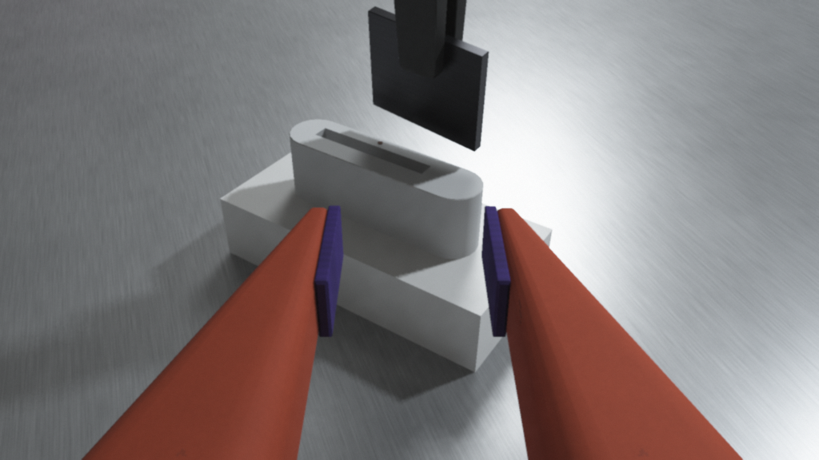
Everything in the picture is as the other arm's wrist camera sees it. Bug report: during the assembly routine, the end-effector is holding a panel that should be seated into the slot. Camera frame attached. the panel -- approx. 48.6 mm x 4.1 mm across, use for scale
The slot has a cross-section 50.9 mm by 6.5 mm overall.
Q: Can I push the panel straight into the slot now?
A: No. Swing the panel's tail end 10° away from the camera, pivoting on its leading end. Roll it 3° counterclockwise, as seen from its tail end. Shift the panel 21 mm left and 4 mm toward the camera. Then guide it straight in.
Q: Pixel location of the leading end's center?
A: (425, 125)
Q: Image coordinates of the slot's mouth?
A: (371, 149)
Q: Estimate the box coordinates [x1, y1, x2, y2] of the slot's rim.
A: [315, 128, 430, 173]
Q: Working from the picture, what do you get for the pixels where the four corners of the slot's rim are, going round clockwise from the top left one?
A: (315, 134), (325, 128), (430, 166), (421, 173)
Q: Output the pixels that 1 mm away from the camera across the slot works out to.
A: 1.3
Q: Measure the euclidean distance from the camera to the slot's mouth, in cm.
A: 28.3 cm
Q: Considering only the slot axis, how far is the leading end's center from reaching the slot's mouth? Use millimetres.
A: 9 mm
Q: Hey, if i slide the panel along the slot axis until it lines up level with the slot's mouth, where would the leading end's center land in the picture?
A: (424, 145)
